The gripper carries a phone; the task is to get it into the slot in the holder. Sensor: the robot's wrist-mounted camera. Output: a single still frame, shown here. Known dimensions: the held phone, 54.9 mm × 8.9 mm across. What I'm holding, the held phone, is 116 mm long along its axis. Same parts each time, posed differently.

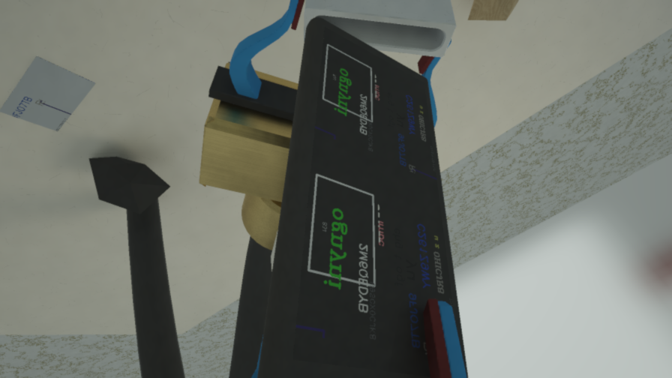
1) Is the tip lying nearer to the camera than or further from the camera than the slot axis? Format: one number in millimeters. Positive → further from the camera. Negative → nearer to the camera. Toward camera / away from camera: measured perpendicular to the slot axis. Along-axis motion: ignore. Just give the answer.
-3
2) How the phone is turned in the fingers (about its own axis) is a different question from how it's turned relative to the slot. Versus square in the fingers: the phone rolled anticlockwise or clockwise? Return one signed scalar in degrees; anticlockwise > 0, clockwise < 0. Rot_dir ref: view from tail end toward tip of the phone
-31
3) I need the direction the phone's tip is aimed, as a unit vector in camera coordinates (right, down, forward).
[0.04, -0.84, 0.54]

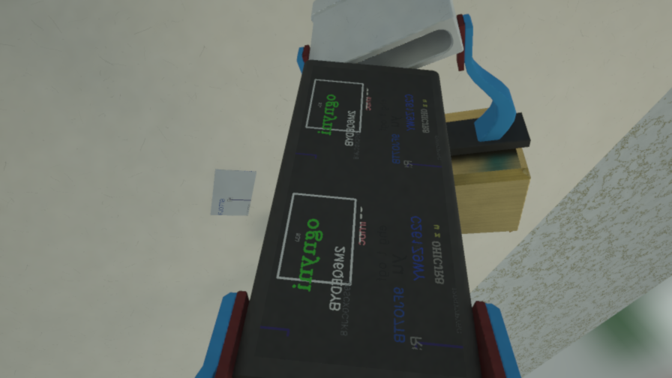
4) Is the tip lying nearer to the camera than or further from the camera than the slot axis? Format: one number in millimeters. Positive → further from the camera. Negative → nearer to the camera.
+2
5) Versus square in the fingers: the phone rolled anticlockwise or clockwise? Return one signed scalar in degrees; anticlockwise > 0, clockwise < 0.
-2
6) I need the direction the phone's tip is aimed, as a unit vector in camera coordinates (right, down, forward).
[0.08, -0.79, 0.60]

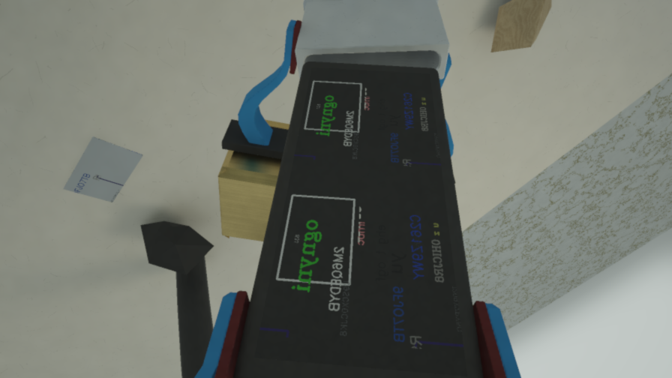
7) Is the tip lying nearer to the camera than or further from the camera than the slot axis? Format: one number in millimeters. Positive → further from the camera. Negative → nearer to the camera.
0
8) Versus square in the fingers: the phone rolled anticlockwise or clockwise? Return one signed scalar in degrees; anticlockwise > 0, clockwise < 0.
0
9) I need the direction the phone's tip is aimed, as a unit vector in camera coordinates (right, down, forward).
[0.08, -0.80, 0.60]
